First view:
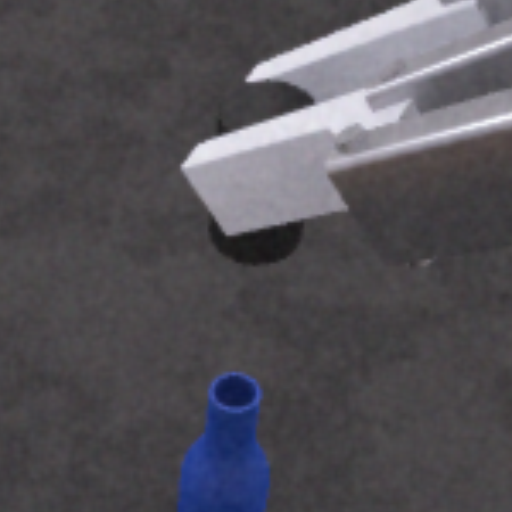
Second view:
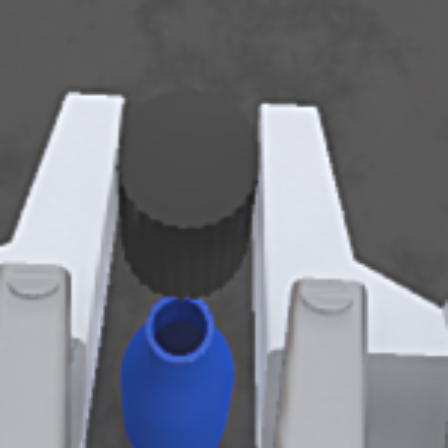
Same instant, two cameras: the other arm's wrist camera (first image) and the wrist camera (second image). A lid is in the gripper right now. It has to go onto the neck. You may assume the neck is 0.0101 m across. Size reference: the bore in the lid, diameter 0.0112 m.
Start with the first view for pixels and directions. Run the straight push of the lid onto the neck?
Yes. It's lined up and straight, so push it straight on.
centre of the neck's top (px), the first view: [235, 391]
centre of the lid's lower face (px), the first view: [255, 232]
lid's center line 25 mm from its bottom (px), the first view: [267, 119]
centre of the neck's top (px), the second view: [179, 327]
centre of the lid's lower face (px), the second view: [185, 235]
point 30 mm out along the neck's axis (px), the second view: [183, 266]
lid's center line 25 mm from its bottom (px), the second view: [188, 161]
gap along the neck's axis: 43.4 mm
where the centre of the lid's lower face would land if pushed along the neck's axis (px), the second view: [179, 328]
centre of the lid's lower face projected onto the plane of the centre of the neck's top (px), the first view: [236, 392]
